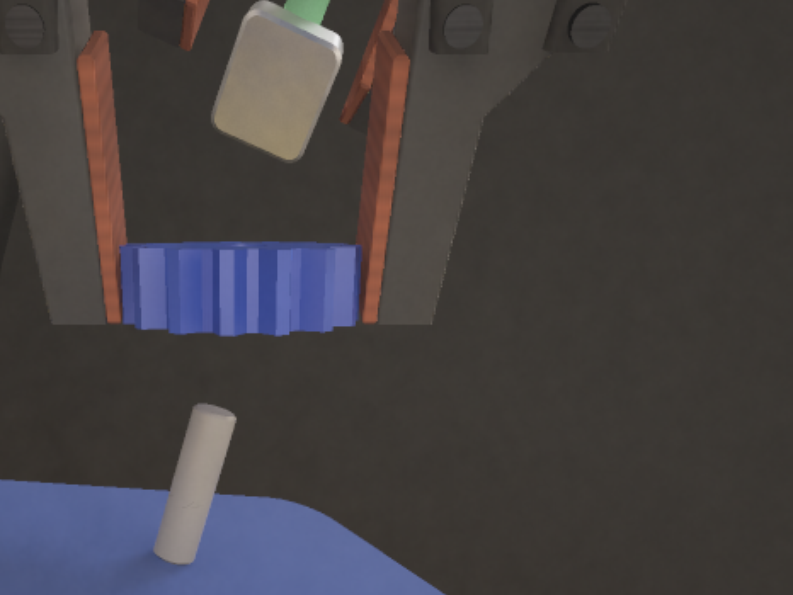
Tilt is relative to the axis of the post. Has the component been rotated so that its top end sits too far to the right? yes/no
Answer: no

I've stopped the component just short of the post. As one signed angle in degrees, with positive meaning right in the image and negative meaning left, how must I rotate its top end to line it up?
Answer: 16°

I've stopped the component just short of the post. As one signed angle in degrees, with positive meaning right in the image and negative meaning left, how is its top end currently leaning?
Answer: -16°

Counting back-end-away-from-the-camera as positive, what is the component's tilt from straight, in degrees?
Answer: -2 degrees

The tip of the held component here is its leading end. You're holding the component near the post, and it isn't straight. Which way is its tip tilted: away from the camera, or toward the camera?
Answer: away

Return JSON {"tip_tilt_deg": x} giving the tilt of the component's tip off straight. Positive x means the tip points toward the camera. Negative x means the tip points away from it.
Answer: {"tip_tilt_deg": -2}
